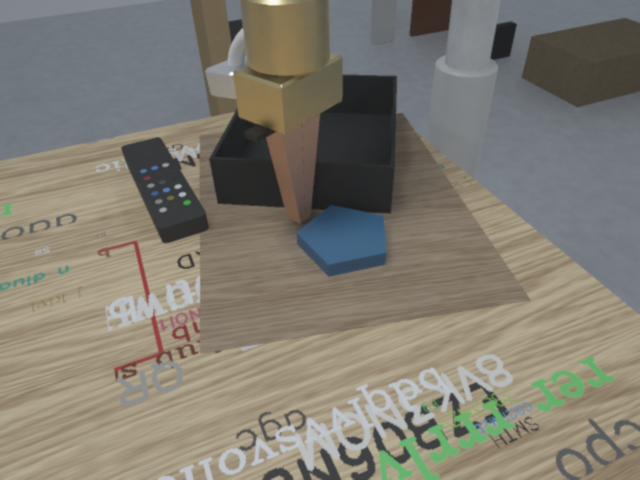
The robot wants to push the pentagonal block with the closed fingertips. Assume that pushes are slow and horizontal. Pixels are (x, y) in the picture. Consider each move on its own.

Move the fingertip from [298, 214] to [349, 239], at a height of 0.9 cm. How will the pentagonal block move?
It slides along with almost no turn.

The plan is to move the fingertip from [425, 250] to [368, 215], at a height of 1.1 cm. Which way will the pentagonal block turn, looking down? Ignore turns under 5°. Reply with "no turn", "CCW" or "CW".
CCW

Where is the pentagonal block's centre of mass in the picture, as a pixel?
[345, 239]
